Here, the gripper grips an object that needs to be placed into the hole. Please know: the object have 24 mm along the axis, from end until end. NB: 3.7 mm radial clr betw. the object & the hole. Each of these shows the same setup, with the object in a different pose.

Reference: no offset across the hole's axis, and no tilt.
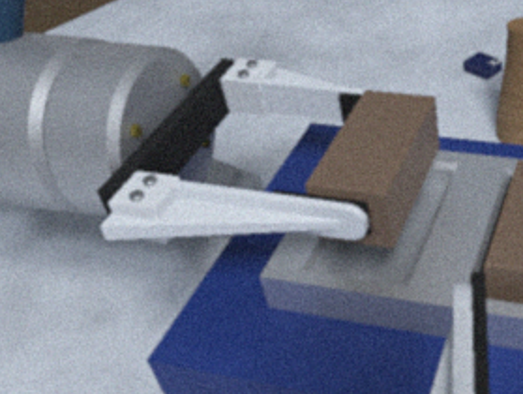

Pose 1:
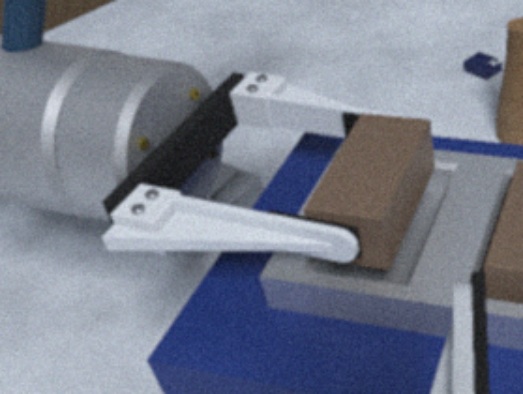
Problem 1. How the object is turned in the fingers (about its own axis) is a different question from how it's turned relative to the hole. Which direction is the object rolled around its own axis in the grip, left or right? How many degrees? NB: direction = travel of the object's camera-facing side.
Right, 3 degrees

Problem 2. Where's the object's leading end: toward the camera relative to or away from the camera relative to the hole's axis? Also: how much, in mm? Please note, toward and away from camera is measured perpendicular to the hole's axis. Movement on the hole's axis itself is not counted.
Away, 1.1 mm

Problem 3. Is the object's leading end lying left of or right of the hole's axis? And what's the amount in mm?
Left, 2.4 mm

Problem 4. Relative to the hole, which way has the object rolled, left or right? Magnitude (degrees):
0 degrees

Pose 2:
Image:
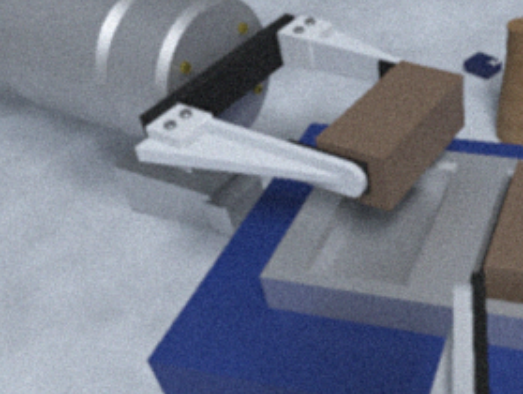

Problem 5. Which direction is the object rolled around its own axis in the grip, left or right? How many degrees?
0 degrees

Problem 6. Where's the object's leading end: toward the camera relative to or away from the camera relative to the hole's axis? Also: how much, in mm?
Away, 17.5 mm

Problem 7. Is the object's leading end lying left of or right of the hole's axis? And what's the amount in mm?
Right, 7.5 mm

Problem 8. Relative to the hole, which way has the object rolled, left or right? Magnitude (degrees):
Left, 13 degrees

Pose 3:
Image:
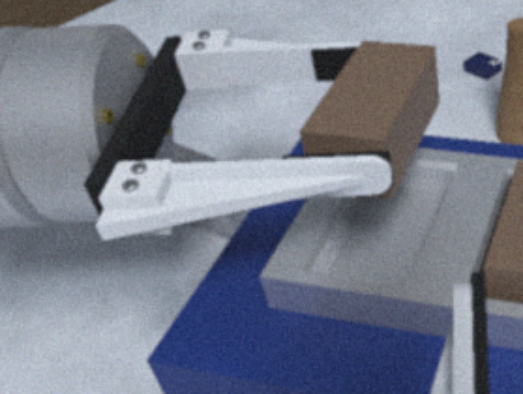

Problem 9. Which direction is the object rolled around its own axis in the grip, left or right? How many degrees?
Left, 15 degrees

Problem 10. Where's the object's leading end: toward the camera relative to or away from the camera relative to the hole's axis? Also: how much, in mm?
Away, 2.8 mm

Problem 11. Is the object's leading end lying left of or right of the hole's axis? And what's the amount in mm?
Right, 1.7 mm

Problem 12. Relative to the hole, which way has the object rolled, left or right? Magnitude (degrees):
0 degrees

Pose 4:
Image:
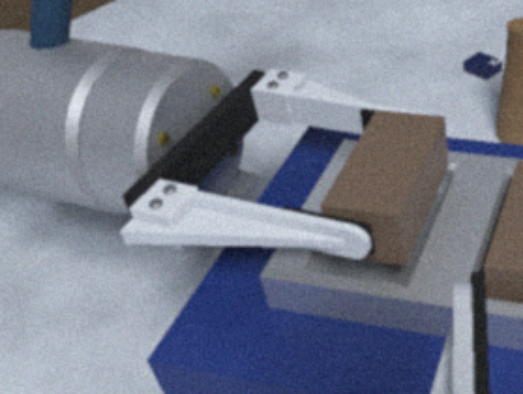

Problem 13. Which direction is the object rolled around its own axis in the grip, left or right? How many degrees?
Right, 6 degrees

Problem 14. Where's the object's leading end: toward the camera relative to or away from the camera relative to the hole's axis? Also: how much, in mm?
Away, 1.4 mm

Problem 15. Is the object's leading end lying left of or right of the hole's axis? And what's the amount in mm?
Right, 3.2 mm

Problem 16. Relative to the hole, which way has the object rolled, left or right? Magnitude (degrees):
0 degrees
